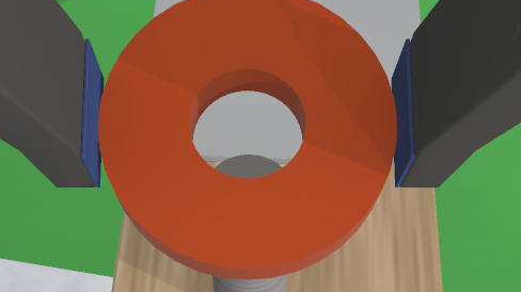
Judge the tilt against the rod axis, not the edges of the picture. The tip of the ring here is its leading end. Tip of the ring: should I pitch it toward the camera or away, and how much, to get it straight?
Toward, 21°

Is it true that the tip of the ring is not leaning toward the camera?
Yes
